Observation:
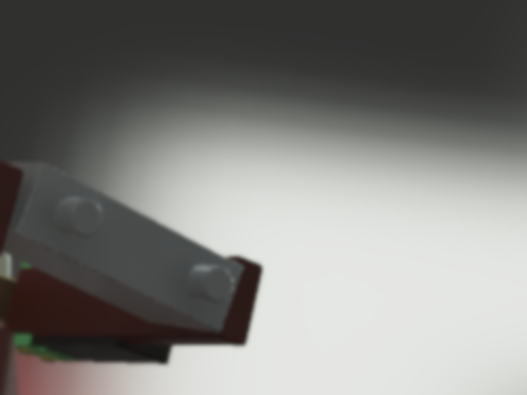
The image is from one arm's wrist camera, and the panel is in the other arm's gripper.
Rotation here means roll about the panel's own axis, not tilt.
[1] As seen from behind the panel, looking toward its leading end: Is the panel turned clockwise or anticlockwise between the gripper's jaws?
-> Anticlockwise
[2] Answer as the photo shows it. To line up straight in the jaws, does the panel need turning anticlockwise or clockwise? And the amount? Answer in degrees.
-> Anticlockwise, 5°
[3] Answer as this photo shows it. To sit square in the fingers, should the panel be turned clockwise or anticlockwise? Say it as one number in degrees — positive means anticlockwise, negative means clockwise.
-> +5
